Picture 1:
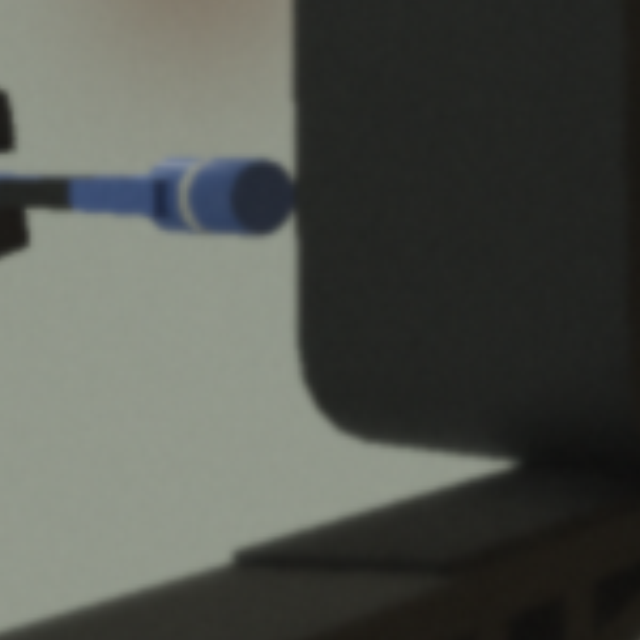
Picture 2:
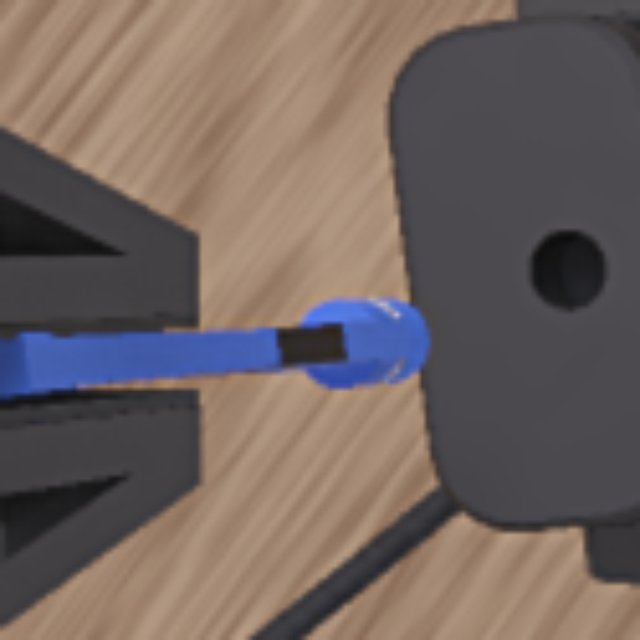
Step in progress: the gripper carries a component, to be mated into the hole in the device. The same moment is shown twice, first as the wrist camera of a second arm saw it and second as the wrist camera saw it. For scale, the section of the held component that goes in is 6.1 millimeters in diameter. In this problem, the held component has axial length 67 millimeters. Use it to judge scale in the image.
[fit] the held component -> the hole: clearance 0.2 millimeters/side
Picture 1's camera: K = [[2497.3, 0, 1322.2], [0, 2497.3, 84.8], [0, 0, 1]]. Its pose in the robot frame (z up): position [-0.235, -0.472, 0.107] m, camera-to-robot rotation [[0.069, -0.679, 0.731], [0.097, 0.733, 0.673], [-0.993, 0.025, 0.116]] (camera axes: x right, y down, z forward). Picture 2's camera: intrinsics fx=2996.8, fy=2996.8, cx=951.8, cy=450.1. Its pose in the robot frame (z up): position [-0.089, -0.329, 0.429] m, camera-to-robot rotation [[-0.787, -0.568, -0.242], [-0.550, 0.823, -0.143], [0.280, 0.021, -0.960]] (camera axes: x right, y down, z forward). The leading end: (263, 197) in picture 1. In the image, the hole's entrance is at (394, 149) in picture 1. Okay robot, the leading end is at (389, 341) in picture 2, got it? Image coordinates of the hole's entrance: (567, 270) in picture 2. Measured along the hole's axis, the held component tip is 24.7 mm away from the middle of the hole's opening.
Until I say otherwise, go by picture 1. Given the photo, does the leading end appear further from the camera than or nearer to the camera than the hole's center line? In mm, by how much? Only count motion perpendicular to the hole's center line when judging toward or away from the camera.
further, 6 mm
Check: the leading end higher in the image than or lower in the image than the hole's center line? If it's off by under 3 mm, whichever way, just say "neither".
lower
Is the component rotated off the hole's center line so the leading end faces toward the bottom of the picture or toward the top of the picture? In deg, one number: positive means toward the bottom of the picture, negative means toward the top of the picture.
0
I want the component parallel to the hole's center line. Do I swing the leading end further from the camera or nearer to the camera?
nearer
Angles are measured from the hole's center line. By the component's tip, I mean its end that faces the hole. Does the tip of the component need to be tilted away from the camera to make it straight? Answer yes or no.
no
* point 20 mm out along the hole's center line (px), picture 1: (231, 145)
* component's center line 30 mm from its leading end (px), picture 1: (34, 190)
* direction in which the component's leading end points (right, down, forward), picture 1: [0.86, 0.00, -0.51]
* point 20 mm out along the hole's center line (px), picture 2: (477, 271)
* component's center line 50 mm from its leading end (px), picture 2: (96, 362)
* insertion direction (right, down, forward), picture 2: [0.20, -0.06, 0.98]
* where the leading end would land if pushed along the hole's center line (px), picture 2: (508, 332)
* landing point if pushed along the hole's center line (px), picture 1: (463, 205)
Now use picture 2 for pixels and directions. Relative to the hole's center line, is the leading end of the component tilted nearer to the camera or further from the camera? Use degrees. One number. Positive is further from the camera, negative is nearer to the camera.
+4
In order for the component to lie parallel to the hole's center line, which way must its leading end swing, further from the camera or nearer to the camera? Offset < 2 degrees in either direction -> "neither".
nearer
